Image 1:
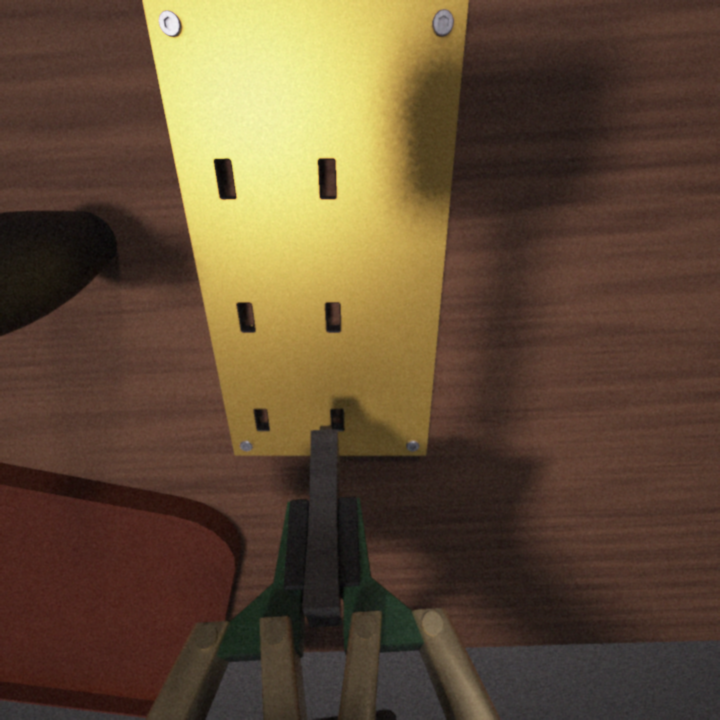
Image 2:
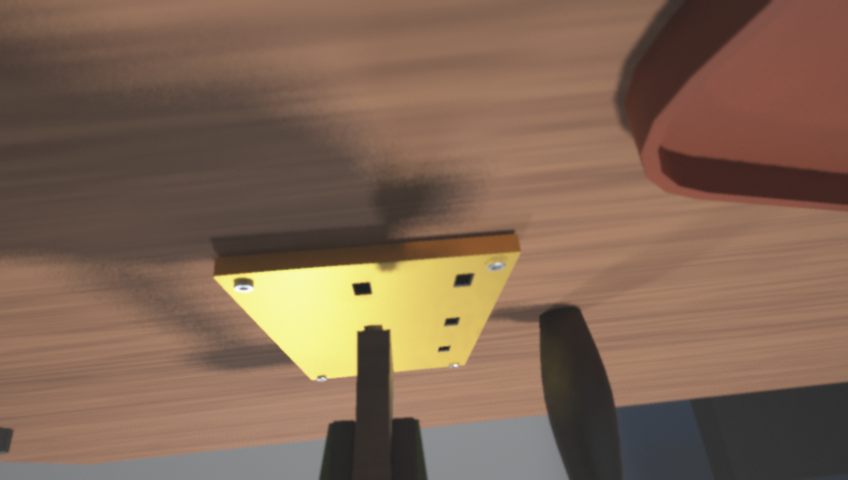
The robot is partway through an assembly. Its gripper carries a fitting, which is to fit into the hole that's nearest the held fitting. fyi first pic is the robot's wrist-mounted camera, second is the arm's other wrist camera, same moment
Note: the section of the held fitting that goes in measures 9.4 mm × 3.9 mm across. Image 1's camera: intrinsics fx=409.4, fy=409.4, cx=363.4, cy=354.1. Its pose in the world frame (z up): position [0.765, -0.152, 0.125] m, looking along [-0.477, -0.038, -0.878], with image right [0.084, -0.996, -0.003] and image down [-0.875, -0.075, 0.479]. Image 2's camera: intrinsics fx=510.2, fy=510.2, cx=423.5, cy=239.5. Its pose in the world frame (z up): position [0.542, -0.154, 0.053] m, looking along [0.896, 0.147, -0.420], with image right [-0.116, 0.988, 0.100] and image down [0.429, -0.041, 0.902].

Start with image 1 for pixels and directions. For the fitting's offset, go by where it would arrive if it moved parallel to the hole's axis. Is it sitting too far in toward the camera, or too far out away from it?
Too far in toward the camera
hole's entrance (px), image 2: (362, 289)
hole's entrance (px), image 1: (337, 420)
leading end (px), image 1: (326, 432)
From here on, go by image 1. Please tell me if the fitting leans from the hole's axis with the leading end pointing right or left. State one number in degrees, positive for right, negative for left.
-5
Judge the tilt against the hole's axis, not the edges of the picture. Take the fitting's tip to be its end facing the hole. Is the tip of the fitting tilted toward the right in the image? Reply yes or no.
no
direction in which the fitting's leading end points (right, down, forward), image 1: [-0.05, -0.73, 0.68]
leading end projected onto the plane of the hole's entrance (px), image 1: (328, 411)
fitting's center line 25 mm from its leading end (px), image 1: (325, 505)
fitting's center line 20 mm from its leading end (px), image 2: (375, 404)
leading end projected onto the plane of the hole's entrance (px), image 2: (374, 292)
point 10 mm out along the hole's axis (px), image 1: (335, 438)
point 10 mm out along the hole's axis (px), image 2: (364, 325)
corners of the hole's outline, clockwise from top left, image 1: (331, 409), (342, 409), (343, 430), (332, 430)
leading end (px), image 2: (376, 333)
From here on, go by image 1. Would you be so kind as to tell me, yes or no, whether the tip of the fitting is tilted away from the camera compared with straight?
No
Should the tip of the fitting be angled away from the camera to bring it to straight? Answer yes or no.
yes
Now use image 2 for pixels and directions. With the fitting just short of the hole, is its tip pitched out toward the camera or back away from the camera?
Back away from the camera
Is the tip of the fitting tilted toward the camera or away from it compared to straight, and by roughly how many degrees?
Away from the camera, 18°
